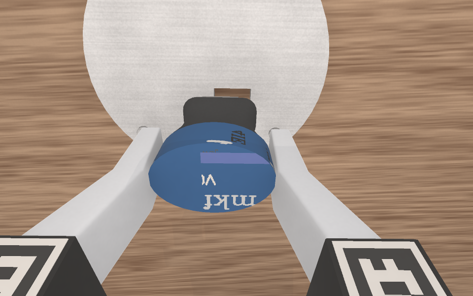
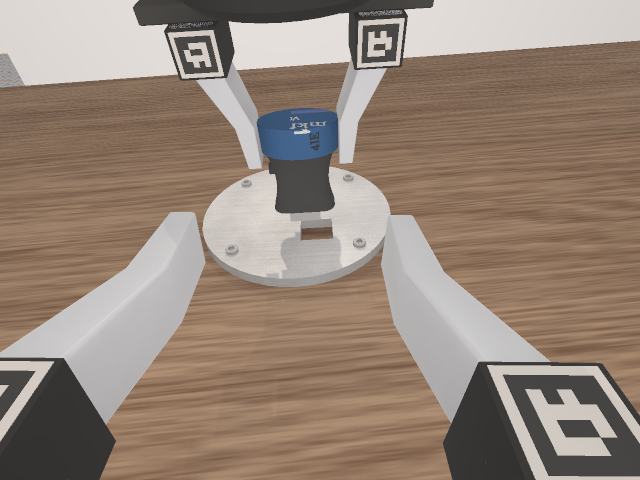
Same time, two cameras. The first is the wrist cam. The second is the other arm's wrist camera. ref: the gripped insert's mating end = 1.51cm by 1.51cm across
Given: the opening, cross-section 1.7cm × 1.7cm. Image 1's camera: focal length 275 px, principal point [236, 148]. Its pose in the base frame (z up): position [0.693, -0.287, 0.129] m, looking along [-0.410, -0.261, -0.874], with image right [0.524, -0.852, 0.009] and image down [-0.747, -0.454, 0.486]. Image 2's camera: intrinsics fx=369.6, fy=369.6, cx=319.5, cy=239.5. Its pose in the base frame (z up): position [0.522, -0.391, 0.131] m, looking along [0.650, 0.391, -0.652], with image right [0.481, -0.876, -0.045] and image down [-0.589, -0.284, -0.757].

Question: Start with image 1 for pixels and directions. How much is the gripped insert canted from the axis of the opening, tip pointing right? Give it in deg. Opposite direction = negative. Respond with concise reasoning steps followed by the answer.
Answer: Tip at [220, 112]
50 mm back along its center line: [212, 180]
If it were straight, that would be at [213, 180]
The difference has a component of 0.7 px left
At about 3.64 px/mm, that's 0.7 / 3.64 = 0.2 mm
Its tail end leans asin(0.2 / 50) = 0° that way
=> 0

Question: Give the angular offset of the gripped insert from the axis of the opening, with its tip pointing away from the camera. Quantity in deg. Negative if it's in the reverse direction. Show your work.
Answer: Tip at [220, 112]
50 mm back along its center line: [212, 180]
If it were straight, that would be at [213, 180]
The difference has a component of 0.0 px toward the camera
At about 2.96 px/mm, that's 0.0 / 2.96 = 0.0 mm
Its tail end leans asin(0.0 / 50) = 0° that way
=> 0
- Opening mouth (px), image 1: [232, 106]
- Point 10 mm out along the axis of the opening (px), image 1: [232, 114]
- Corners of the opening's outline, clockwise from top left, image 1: [213, 88], [251, 88], [249, 122], [214, 122]
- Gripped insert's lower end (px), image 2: [305, 212]
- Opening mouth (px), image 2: [316, 229]
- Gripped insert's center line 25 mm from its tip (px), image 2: [301, 169]
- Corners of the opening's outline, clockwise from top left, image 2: [300, 220], [331, 218], [333, 238], [300, 240]
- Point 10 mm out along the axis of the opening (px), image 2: [315, 214]
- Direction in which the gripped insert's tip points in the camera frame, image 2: [0.05, 0.76, 0.65]
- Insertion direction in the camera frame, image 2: [0.05, 0.76, 0.65]
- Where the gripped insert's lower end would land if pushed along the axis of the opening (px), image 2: [307, 228]
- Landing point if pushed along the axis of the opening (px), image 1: [221, 104]
